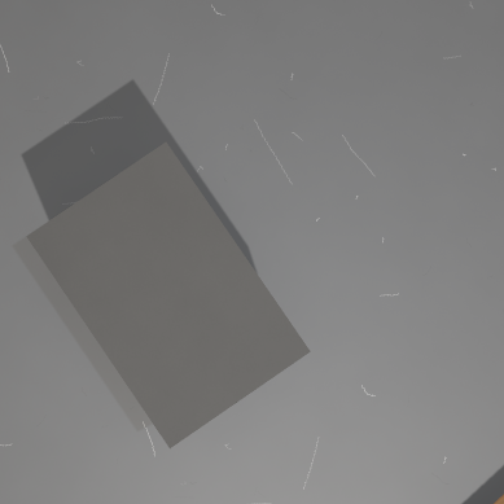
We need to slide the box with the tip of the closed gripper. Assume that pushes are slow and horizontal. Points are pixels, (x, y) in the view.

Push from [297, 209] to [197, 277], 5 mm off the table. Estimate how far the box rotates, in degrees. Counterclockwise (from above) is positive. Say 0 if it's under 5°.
0

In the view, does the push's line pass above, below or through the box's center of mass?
Through it

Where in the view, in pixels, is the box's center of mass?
[169, 294]

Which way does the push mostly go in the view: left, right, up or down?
left
